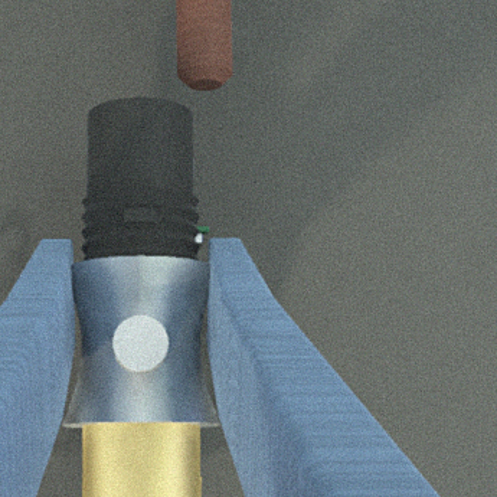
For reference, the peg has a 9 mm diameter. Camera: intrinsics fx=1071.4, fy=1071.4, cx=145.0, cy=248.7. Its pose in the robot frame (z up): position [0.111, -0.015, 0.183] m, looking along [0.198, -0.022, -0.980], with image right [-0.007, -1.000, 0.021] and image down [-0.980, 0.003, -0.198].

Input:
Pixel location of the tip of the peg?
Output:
(205, 85)
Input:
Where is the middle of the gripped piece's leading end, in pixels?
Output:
(140, 115)
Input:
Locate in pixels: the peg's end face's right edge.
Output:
(221, 85)
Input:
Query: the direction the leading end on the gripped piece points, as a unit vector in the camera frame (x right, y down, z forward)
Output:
[0.00, -0.98, 0.21]
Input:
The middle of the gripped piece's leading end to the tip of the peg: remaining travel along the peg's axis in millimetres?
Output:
5.5 mm
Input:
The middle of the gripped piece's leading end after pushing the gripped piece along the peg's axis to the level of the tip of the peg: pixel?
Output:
(139, 82)
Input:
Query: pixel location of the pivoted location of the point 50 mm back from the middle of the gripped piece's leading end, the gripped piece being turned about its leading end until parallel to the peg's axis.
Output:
(142, 436)
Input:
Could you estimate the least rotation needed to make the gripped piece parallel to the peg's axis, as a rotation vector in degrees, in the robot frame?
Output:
[0, 0, 0]
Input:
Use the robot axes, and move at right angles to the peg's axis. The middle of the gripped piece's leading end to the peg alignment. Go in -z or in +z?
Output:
-z
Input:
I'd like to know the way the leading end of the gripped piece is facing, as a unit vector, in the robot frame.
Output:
[1.00, 0.00, -0.01]
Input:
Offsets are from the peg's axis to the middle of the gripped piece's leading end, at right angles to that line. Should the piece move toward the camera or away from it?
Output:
away
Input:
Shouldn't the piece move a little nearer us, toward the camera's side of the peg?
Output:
No
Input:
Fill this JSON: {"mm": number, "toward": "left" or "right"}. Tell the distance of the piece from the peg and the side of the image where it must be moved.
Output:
{"mm": 10.4, "toward": "right"}
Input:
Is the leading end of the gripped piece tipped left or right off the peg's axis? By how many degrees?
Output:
0°
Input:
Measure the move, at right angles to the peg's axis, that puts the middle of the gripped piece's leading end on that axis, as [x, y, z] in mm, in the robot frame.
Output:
[0.0, -10.5, -1.4]
